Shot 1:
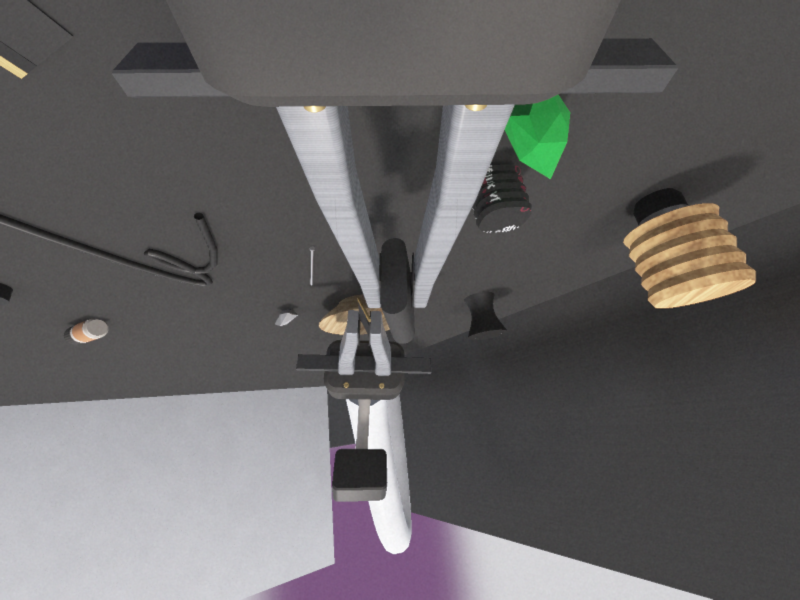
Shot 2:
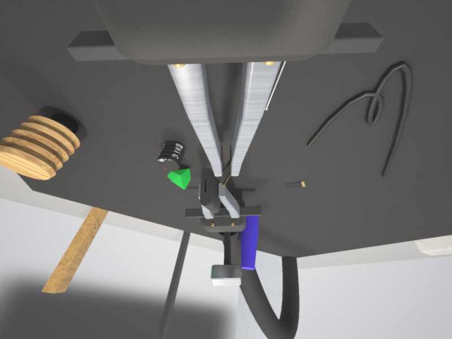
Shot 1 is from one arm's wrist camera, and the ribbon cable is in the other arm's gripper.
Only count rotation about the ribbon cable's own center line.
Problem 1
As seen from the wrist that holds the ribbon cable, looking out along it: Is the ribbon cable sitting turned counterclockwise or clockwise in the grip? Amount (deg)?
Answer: Clockwise, 28°
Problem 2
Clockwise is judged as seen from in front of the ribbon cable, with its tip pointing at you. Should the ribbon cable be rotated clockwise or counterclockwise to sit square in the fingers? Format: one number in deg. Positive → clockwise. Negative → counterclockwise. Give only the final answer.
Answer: 28
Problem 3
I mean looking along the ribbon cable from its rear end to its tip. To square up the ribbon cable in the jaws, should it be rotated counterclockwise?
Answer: Yes
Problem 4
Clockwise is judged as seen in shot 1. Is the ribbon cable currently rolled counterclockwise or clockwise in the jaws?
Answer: Counterclockwise
